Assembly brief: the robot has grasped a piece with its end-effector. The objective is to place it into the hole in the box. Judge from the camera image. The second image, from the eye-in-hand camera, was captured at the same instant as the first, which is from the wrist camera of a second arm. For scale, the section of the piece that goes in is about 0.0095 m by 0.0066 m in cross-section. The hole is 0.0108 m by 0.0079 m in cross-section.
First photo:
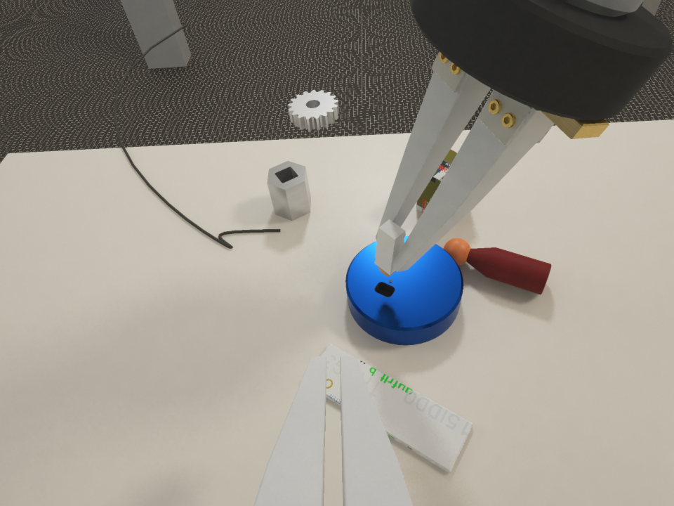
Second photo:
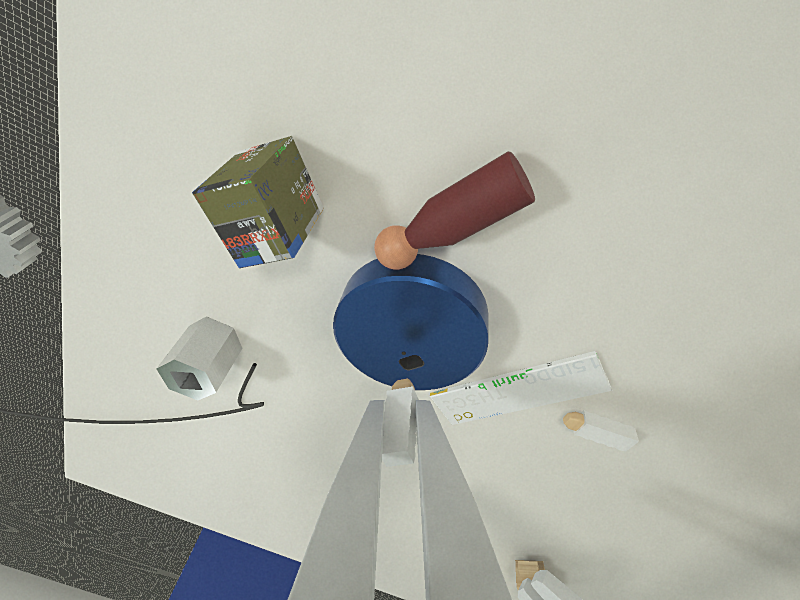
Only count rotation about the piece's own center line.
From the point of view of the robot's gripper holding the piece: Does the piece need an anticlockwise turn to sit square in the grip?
No

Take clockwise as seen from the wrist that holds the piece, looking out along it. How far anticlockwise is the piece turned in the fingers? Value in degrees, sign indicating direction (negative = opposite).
18.3

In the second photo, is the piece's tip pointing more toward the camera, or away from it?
Away
